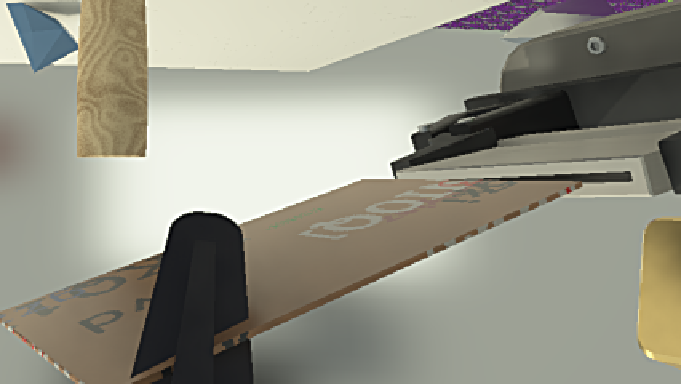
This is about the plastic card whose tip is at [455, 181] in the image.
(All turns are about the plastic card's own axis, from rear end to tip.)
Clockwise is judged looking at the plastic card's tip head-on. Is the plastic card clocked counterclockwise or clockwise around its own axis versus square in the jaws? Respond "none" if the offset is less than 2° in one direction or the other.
Clockwise
